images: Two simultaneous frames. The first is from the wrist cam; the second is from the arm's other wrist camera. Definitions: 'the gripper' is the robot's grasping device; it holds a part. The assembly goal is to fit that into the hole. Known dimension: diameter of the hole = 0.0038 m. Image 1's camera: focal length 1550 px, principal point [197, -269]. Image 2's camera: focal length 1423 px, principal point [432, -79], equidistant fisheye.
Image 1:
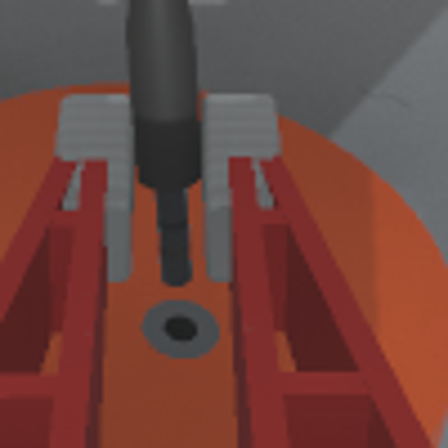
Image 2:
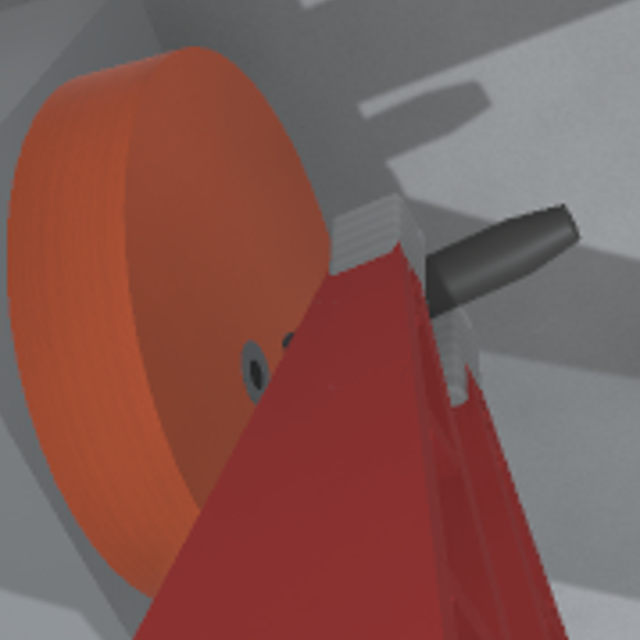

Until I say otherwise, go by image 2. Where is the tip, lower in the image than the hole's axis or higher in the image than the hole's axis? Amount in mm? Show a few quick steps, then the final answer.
Tip at [287, 348], hole at [256, 374]
Gap along the axis ≈ 4.0 mm
Pushed straight in, it lands at [258, 354]
Its miss has a component of 19.1 px toward the top of the picture
Scale that way ≈ 8.0 px/mm
Offset = 19.1 / 8.0 = 2.4 mm
Final answer: Higher, 2.4 mm
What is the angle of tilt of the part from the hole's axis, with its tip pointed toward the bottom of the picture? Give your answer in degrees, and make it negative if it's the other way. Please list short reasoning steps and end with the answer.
Tip at [287, 348]
30 mm back along its center line: [505, 252]
If it were straight, that would be at [521, 299]
The difference has a component of 49.4 px toward the top of the picture
At about 8.37 px/mm, that's 49.4 / 8.37 = 5.9 mm
Its rear end leans asin(5.9 / 30) = 11° that way, so its tip points toward the bottom of the picture
Final answer: 11
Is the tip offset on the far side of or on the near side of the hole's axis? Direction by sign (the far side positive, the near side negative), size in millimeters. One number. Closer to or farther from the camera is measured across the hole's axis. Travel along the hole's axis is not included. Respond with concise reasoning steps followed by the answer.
Image 2: tip at [287, 348], hole at [256, 374]
Image 1: tip at [177, 280], hole at [180, 328]
Let g be the gap along the axis, d the offset away from image 2's camera, and s the offset downward in image 2
s ≈ -2.4 mm
In image 2 it looks 4.4 mm out along the axis: 0.93 g + 0.38 d = 4.4
In image 1 it looks -1.2 mm across the axis (right is positive): 0.44 d + 0.9 s = -1.2
Solving: g = 3.8 mm, d = 2.2 mm
Final answer: 2.2
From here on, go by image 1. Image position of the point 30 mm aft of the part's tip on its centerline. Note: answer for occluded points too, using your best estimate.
[160, 40]
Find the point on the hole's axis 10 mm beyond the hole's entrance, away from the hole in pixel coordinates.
[191, 258]
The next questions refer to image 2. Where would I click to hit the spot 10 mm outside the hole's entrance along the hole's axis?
[331, 360]
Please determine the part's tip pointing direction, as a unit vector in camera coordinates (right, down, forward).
[-0.88, 0.45, 0.15]
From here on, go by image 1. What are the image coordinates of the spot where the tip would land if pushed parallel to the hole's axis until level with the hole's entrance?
[172, 307]
